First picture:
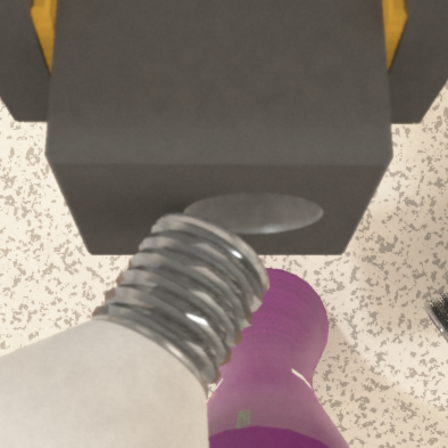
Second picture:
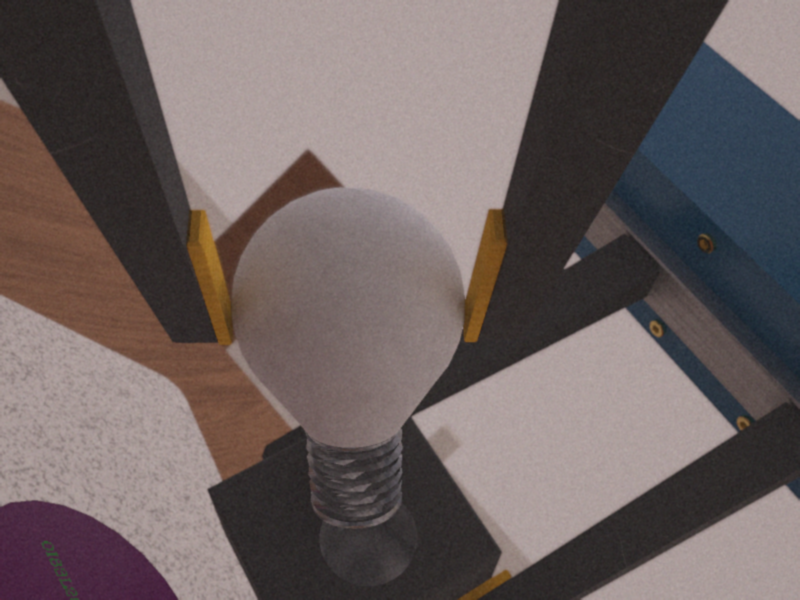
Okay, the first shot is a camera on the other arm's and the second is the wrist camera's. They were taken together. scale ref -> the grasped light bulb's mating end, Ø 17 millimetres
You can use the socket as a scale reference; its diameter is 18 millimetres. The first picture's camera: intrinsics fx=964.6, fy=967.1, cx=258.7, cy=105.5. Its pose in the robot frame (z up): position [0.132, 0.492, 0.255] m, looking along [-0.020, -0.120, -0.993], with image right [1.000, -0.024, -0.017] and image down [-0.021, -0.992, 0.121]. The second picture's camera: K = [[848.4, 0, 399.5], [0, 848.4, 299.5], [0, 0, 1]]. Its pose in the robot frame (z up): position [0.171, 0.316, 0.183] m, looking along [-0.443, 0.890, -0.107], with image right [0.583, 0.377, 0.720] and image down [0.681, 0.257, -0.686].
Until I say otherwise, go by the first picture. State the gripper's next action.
Swing the grasped light bulb's tail end 28 degrees right and 17 degrees away from the camera, pivoting on its leading end. Shift the grasped light bulb 5 mm right and 1 mm away from the camera. Then slide it straight in.
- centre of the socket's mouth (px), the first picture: (253, 214)
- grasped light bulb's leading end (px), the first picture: (213, 254)
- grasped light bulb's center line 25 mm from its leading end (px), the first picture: (104, 426)
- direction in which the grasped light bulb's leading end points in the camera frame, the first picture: [0.46, -0.68, 0.58]
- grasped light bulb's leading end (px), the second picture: (356, 501)
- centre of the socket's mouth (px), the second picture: (368, 536)
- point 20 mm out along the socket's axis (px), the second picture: (368, 495)
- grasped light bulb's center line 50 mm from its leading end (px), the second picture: (346, 240)
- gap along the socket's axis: 5 mm
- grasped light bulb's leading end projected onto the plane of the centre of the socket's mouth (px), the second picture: (357, 512)
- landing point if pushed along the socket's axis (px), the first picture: (213, 213)

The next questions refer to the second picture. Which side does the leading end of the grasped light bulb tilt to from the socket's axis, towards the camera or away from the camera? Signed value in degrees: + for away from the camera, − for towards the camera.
-33

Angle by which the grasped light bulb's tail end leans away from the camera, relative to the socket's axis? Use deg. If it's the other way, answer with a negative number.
33
